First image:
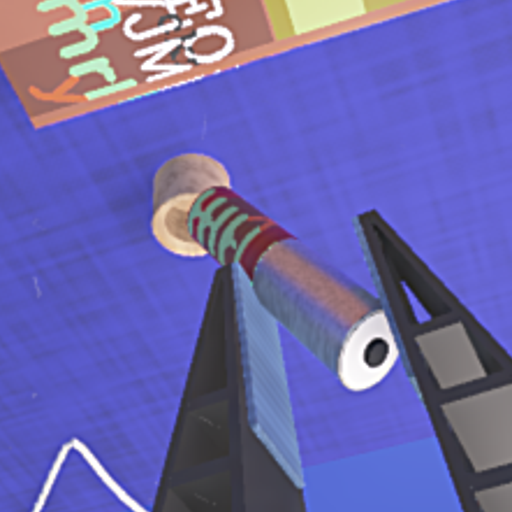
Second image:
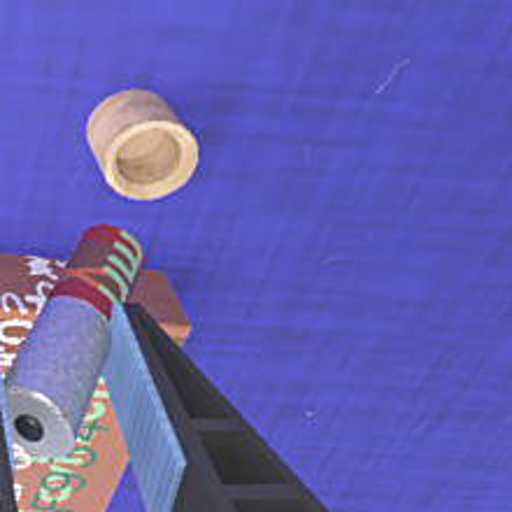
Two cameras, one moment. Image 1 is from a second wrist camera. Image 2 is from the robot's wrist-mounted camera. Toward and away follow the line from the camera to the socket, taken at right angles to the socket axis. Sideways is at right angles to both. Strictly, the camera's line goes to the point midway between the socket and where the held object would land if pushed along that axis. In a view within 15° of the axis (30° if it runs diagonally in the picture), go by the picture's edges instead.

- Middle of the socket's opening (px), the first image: (193, 226)
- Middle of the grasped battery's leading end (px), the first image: (213, 214)
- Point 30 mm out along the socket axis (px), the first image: (196, 324)
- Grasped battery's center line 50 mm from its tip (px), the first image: (372, 350)
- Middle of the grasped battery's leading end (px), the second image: (111, 250)
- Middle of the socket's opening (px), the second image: (151, 162)
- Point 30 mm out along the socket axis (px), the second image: (205, 248)
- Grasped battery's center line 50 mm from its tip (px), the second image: (30, 424)
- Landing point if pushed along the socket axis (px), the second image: (93, 210)
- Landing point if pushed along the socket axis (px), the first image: (209, 172)

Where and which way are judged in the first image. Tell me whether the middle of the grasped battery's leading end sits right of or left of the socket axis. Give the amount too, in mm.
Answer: Right, 5.0 mm

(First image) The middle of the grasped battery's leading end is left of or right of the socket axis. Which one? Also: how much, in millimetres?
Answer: Right, 5.0 mm

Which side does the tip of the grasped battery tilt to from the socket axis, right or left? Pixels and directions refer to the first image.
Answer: Left

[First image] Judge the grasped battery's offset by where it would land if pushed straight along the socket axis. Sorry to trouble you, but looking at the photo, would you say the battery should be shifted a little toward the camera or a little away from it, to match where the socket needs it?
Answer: away

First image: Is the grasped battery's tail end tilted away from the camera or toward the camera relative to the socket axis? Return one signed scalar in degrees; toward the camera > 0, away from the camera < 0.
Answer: 13

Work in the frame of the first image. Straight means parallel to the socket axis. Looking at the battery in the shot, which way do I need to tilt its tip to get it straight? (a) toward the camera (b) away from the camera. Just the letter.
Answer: a

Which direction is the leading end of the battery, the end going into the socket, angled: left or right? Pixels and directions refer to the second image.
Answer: right

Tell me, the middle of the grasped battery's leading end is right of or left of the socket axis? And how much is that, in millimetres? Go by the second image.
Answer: Left, 17.1 mm

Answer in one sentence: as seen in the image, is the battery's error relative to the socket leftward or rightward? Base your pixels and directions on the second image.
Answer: Its error is leftward.
